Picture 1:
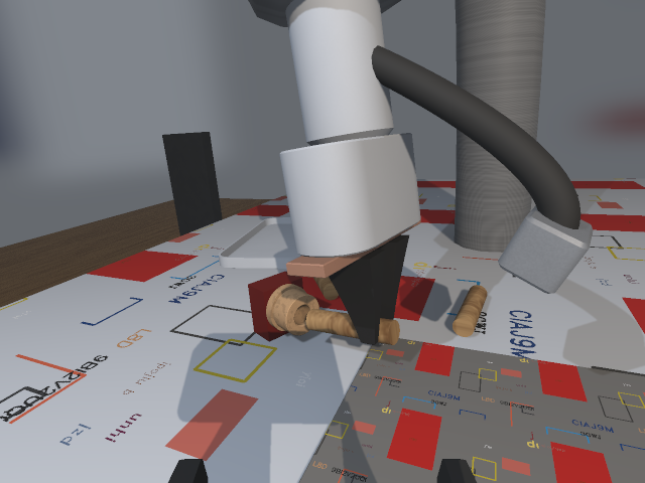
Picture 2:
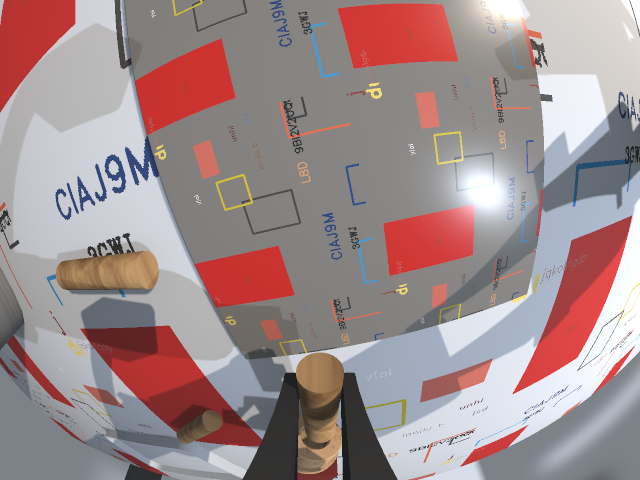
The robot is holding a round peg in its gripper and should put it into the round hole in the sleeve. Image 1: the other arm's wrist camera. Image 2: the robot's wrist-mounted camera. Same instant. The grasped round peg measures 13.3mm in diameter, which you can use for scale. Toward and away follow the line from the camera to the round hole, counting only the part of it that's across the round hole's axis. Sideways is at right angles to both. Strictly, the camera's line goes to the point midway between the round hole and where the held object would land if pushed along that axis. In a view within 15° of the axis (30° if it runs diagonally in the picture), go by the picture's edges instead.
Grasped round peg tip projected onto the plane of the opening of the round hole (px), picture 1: (303, 314)
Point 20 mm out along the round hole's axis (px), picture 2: (325, 418)
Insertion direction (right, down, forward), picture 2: [-0.23, 0.89, 0.40]
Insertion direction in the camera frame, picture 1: [-0.65, -0.18, 0.73]
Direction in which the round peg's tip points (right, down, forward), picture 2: [0.00, 0.85, 0.52]
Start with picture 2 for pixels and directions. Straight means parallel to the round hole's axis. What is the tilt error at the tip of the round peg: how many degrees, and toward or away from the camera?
12° away from the camera
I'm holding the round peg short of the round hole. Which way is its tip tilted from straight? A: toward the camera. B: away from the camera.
B
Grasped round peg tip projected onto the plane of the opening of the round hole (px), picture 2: (315, 437)
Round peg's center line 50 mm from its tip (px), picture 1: (384, 331)
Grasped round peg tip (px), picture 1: (312, 319)
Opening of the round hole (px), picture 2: (315, 435)
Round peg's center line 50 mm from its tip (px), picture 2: (319, 381)
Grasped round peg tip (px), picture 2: (319, 429)
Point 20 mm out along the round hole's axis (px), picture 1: (323, 326)
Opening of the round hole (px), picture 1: (303, 315)
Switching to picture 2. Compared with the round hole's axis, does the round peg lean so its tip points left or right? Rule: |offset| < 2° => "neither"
Right
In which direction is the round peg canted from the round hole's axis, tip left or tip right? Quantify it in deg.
Right, 8°
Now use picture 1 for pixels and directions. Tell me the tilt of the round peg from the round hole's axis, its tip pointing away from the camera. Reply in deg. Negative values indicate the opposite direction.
-5
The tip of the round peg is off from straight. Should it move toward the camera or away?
away
